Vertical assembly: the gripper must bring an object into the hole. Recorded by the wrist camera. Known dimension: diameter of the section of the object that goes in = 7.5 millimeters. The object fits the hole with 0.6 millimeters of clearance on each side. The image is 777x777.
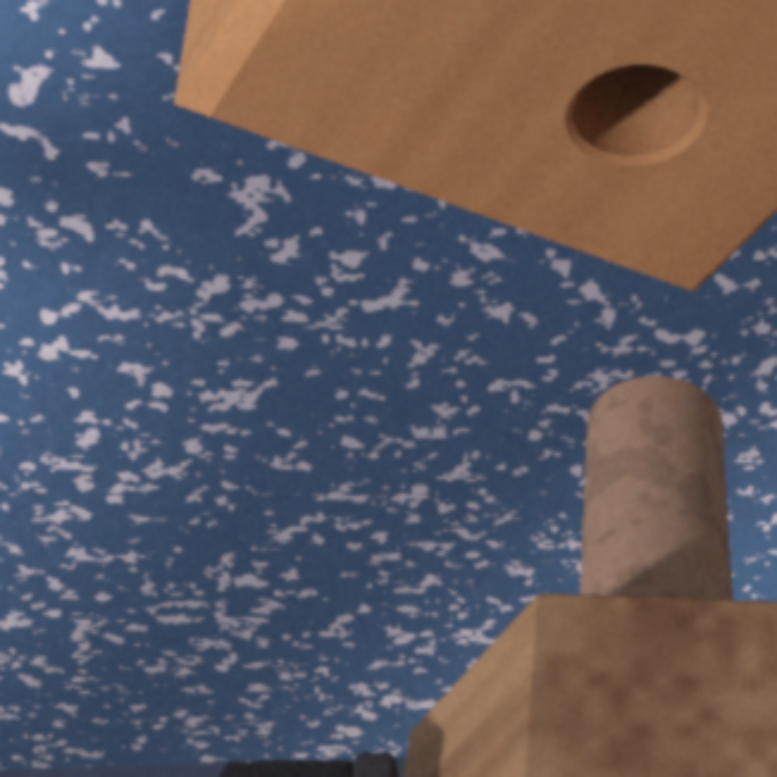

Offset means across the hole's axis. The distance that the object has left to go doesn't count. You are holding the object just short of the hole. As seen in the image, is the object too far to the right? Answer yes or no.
No
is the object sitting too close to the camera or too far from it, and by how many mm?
too close to the camera, 2 mm
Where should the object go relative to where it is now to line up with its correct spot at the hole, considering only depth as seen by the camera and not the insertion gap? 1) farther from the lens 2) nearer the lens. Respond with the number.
1
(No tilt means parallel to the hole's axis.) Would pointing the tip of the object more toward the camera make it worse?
No
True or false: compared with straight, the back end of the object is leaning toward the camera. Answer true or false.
true
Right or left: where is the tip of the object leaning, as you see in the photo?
right
